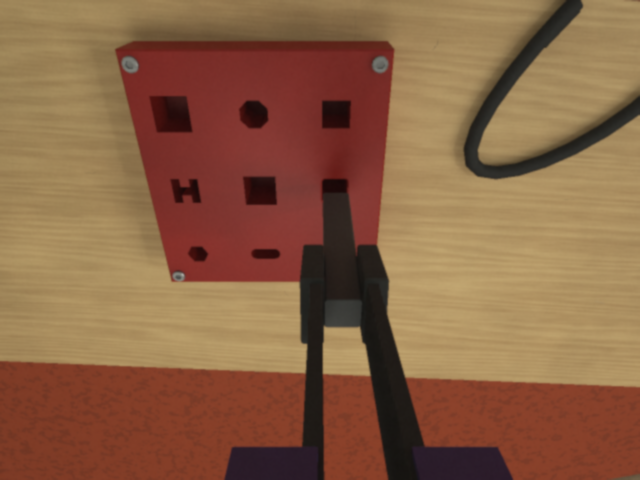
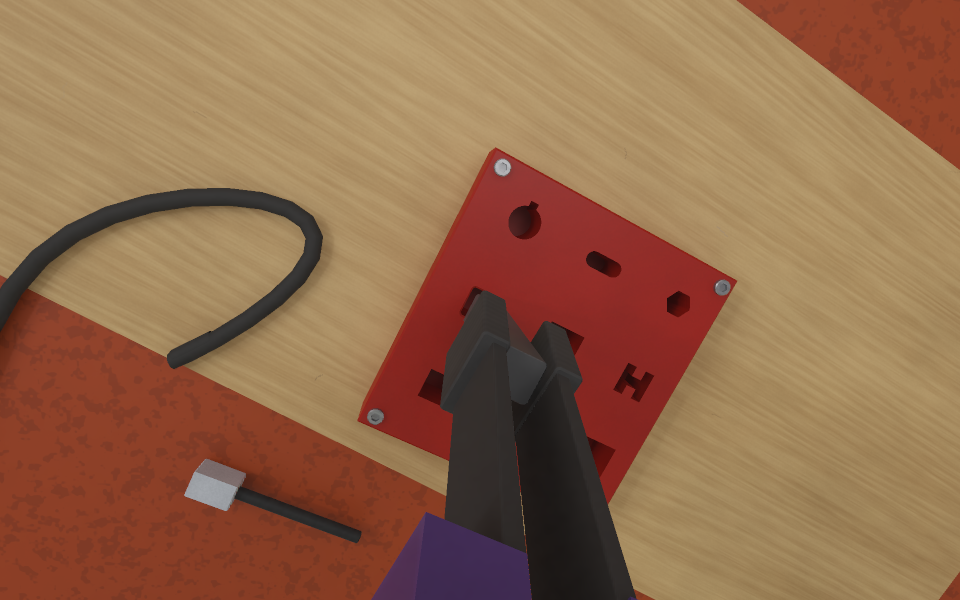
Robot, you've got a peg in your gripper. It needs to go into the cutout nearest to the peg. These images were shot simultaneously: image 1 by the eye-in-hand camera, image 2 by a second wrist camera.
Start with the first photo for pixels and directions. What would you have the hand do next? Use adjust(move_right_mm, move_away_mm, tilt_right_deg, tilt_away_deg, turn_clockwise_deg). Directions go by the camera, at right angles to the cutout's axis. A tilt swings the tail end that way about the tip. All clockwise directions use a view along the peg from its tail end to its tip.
adjust(-0.1, 0.0, 0, 0, 0)
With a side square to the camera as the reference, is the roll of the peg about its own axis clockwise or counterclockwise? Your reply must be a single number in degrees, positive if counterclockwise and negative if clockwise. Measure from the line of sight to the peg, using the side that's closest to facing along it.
-4
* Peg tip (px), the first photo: (335, 204)
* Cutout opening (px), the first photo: (334, 191)
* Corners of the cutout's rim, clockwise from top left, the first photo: (322, 179), (347, 179), (346, 202), (322, 202)
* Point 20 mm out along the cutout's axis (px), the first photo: (335, 211)
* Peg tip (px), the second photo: (484, 314)
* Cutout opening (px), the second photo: (480, 307)
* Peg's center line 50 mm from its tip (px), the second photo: (503, 351)
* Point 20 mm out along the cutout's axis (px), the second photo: (486, 318)
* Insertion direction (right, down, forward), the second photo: [-0.10, -0.18, 0.98]
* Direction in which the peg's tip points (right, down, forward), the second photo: [-0.10, -0.18, 0.98]
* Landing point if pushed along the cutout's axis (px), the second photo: (480, 307)
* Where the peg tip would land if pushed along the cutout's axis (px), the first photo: (334, 191)
